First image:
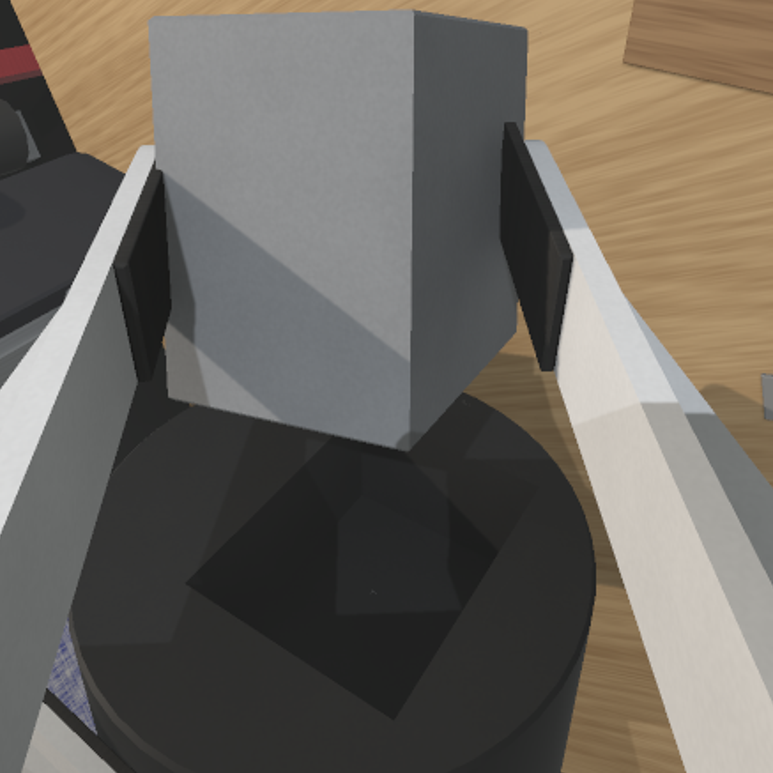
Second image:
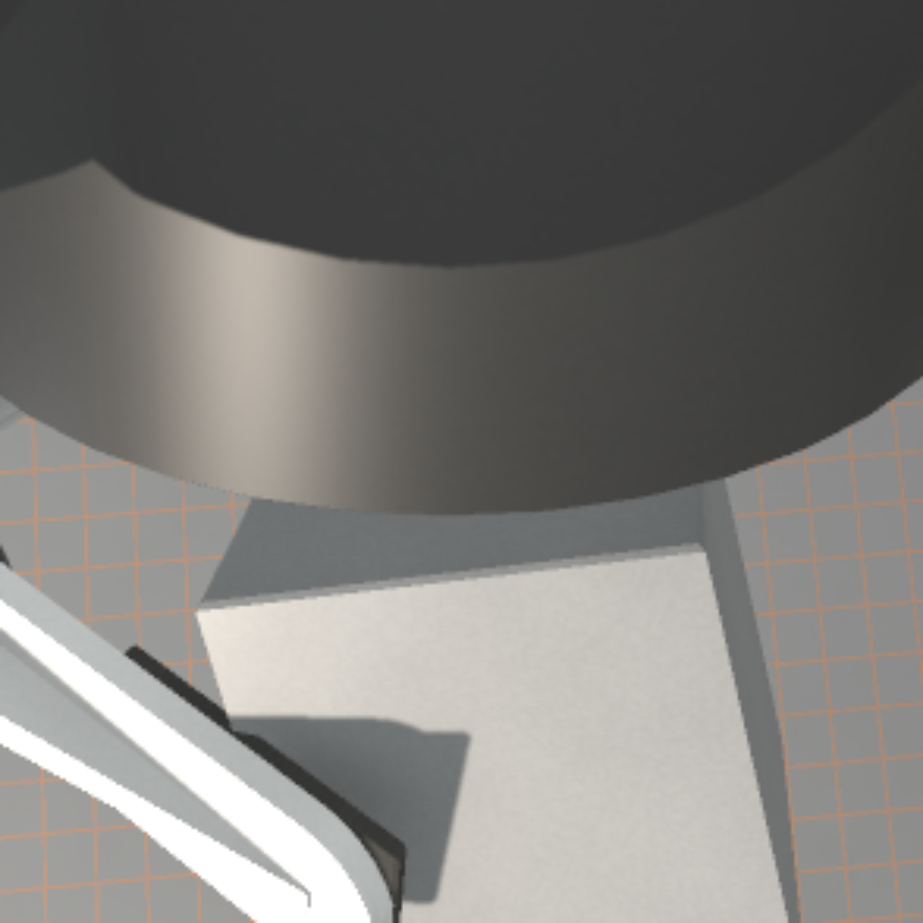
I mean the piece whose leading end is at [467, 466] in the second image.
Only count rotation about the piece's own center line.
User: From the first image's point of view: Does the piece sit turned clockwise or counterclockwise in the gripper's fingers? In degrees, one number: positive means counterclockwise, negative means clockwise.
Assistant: -28
